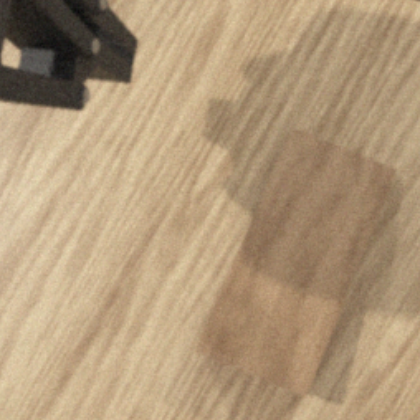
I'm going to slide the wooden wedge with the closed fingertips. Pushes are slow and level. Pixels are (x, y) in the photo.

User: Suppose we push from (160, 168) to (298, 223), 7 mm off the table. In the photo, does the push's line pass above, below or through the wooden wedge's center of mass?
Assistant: Above it

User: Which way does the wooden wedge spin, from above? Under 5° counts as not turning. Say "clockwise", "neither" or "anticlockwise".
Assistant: clockwise
